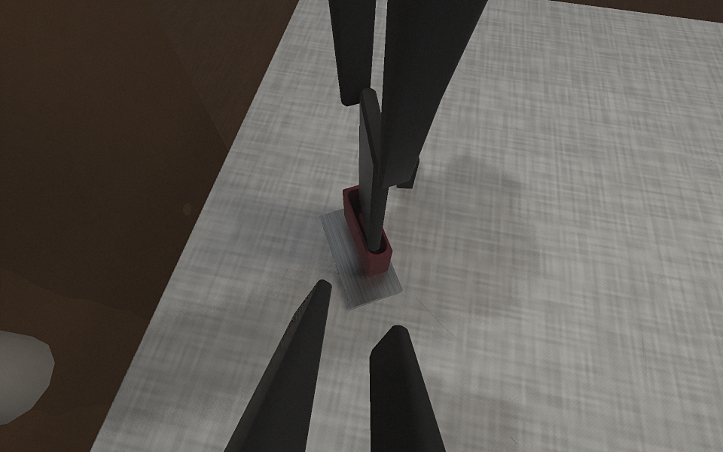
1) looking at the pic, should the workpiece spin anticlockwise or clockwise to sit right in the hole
anticlockwise

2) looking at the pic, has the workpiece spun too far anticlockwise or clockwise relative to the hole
clockwise

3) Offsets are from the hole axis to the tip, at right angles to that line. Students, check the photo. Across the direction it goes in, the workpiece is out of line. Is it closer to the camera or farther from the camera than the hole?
Closer

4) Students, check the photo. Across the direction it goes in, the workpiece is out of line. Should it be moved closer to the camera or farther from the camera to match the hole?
Farther

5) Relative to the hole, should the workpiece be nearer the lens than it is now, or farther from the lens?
Farther

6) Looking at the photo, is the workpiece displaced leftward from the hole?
No

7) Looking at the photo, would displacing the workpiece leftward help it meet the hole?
Yes

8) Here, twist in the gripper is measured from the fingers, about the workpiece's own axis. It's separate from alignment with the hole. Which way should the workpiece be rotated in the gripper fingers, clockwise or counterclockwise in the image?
Counterclockwise
